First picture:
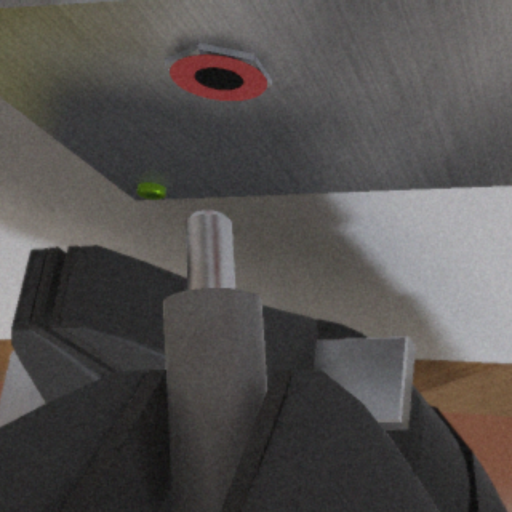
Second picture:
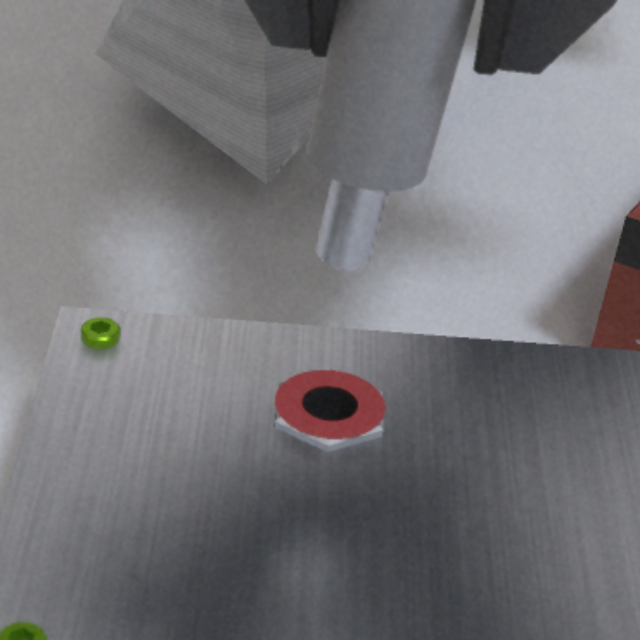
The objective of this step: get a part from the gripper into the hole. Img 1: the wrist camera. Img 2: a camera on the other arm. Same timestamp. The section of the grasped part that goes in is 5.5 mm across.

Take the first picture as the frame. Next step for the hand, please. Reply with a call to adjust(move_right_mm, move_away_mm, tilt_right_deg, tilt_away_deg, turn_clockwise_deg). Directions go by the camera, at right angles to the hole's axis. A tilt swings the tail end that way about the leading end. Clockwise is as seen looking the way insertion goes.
adjust(0.5, -0.3, -6, 4, 0)
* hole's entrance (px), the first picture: (219, 78)
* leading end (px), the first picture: (208, 216)
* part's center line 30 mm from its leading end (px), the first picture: (221, 459)
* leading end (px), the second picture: (341, 260)
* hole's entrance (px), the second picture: (330, 403)
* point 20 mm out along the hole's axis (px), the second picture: (349, 242)
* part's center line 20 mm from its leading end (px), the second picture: (389, 69)
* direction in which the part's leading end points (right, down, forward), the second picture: [-0.13, 0.75, 0.65]
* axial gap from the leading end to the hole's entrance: 1.79 cm
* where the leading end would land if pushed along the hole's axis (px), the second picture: (324, 403)
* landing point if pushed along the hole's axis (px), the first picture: (214, 79)
